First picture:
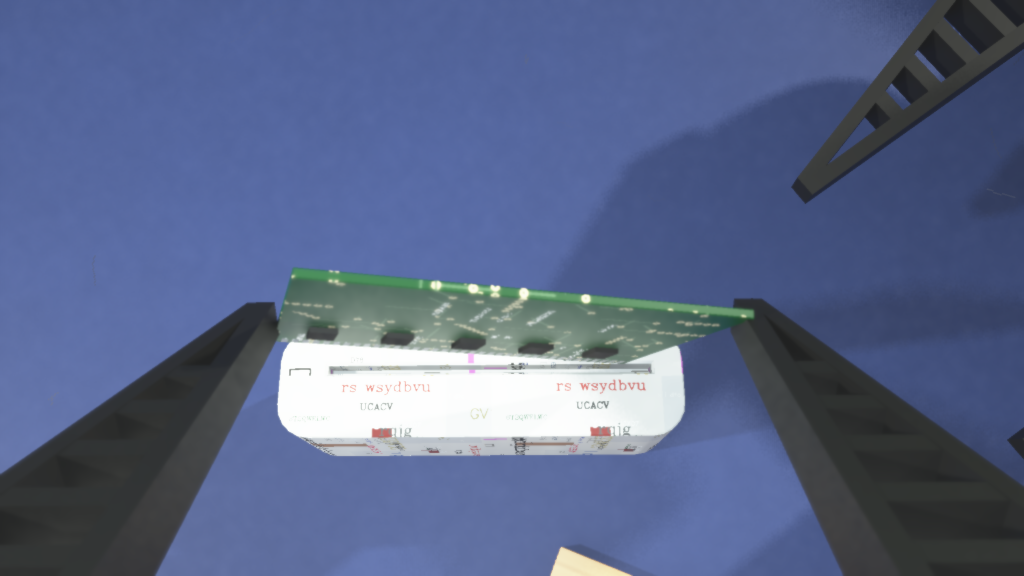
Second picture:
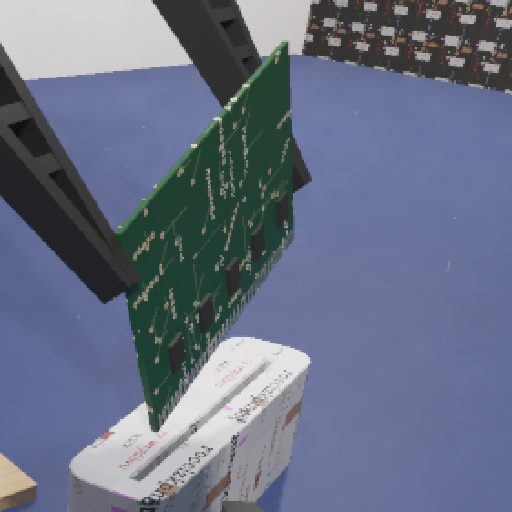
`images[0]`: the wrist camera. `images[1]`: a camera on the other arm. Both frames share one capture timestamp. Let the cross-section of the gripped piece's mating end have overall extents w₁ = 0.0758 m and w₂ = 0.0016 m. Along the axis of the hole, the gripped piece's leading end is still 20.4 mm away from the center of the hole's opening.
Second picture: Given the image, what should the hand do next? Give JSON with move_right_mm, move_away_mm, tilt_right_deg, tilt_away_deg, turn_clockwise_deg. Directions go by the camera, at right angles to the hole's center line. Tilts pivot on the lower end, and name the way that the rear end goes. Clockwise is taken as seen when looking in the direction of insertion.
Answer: {"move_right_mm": -1.2, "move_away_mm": -5.4, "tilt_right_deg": 11, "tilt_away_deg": 17, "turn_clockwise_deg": 0}
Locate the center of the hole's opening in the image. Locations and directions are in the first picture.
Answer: (489, 368)
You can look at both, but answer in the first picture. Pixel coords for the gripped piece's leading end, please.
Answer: (459, 349)
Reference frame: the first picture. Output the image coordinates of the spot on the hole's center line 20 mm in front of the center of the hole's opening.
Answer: (485, 346)
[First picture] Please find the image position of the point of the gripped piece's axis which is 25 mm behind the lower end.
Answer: (495, 327)
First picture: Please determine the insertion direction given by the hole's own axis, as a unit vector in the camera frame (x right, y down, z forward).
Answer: [0.01, 0.32, 0.95]
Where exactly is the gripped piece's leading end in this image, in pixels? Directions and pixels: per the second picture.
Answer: (228, 327)
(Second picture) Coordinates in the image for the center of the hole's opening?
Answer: (210, 412)
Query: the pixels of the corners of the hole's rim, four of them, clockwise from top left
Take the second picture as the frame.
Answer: (134, 474), (265, 360), (272, 361), (142, 477)
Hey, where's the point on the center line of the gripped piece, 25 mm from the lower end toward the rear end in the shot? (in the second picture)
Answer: (220, 237)
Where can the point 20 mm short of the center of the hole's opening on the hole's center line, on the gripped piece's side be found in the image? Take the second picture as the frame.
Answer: (221, 337)
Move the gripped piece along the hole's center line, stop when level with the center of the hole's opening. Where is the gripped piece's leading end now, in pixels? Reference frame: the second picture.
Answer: (217, 402)
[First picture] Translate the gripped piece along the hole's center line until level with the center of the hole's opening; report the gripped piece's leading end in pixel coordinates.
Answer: (466, 371)
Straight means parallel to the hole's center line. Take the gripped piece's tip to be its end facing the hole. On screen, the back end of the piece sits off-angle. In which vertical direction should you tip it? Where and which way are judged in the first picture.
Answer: Up
